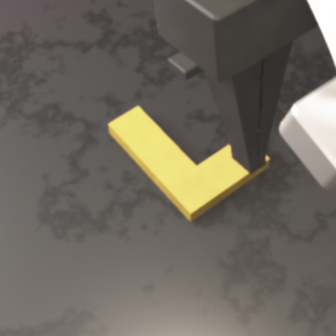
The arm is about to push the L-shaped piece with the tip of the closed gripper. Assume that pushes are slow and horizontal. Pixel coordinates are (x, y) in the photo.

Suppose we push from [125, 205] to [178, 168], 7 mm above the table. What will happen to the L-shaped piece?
It slides along with almost no turn.

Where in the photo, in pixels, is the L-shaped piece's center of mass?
[185, 162]
